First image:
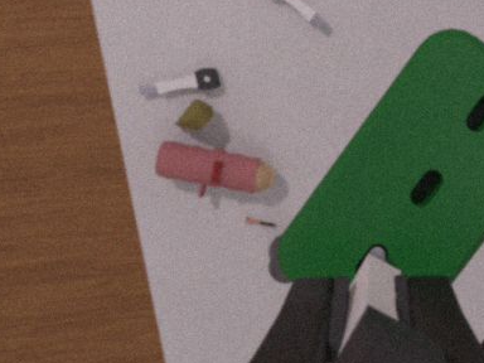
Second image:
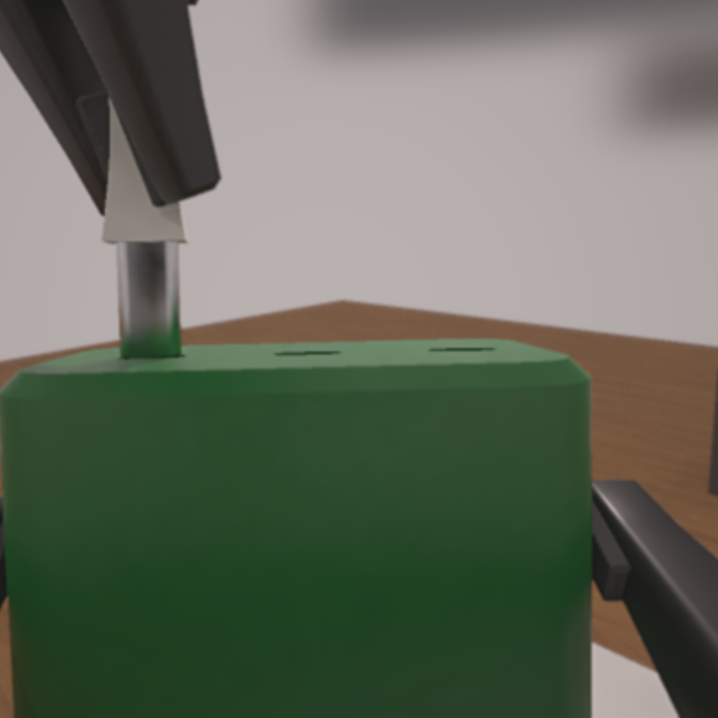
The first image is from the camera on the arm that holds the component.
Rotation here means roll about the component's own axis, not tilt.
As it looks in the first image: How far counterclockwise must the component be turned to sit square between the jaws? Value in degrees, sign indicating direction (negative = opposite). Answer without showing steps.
30.1
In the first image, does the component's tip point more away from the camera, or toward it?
Away
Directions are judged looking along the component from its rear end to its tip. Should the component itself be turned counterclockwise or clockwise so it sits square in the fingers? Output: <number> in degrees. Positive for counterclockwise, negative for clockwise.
30.1
